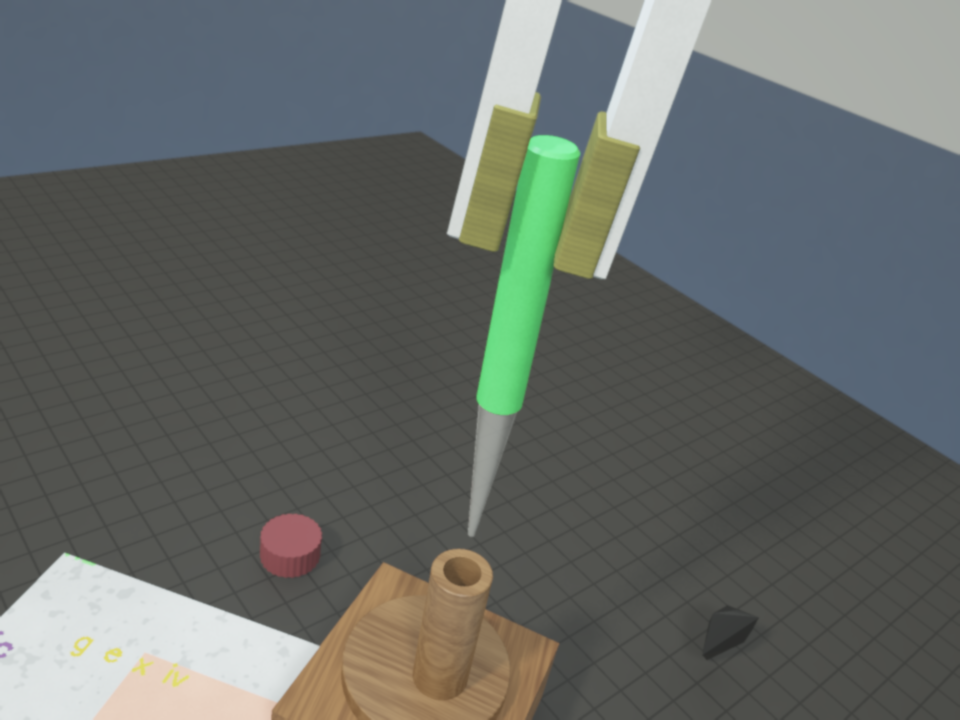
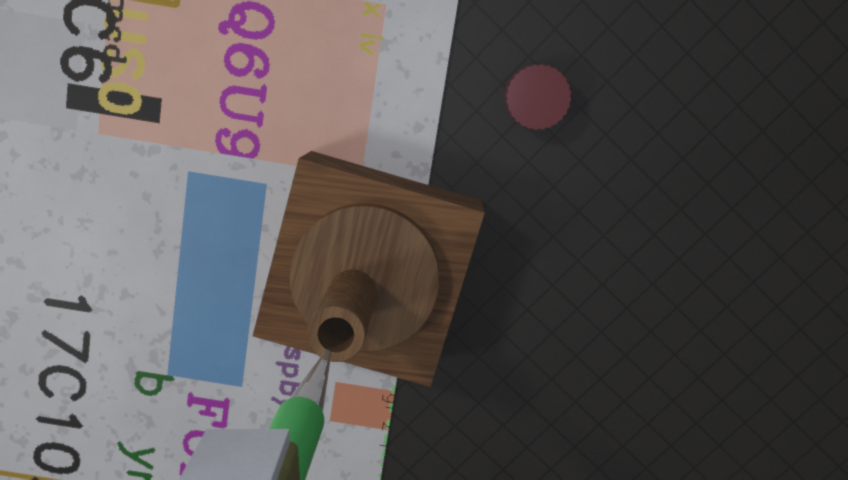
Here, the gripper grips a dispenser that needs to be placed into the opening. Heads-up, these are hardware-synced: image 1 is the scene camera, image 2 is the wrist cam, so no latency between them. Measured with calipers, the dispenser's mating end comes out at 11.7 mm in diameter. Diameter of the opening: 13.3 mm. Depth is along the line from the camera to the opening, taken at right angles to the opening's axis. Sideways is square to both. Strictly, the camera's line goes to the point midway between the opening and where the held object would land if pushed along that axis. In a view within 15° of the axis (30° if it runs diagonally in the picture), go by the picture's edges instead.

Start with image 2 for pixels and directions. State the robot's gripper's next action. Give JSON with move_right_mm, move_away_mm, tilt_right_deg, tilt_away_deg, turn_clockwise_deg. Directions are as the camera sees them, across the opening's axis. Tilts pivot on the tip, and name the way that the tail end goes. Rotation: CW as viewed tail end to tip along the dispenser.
{"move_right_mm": 0.2, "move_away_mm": -0.4, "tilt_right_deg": 0, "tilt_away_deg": 0, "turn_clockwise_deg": 0}
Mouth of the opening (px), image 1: (462, 571)
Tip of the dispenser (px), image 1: (471, 533)
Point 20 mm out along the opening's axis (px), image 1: (471, 529)
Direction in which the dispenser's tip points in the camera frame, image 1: [-0.16, 0.82, 0.55]
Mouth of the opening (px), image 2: (335, 334)
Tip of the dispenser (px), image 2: (328, 352)
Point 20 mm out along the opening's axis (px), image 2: (328, 353)
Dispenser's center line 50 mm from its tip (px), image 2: (303, 412)
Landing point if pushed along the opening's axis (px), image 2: (335, 335)
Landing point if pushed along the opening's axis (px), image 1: (463, 572)
